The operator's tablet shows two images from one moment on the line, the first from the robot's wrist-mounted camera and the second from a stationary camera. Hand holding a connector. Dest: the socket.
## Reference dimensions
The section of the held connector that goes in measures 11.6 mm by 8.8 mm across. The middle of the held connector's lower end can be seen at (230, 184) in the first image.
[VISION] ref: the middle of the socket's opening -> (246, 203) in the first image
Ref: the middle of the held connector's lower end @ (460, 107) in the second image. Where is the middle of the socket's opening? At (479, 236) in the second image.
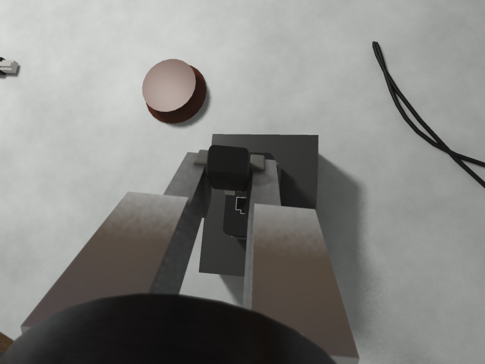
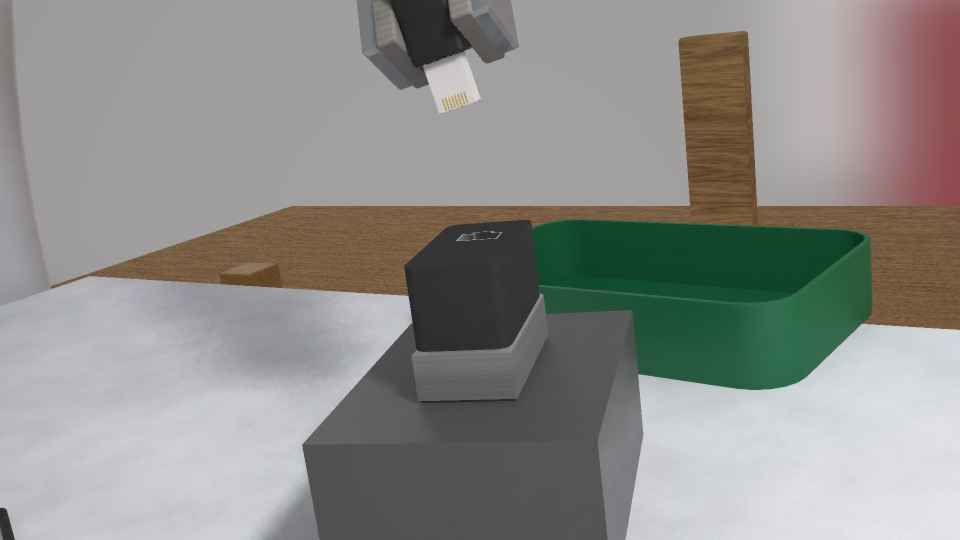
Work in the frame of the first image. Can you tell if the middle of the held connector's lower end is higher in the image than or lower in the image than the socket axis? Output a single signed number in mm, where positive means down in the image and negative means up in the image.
-3.9
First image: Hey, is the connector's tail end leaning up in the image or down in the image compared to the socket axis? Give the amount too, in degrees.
down, 1°
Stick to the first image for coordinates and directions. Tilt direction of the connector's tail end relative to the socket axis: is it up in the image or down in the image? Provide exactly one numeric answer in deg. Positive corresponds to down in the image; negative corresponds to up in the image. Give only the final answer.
1
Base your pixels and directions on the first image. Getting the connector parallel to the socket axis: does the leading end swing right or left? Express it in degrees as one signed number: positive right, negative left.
12
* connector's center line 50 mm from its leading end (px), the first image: (228, 160)
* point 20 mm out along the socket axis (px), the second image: (471, 173)
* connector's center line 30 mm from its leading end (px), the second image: (426, 8)
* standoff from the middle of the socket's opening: 40.6 mm
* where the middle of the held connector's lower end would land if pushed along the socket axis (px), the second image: (477, 239)
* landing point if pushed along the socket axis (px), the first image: (246, 197)
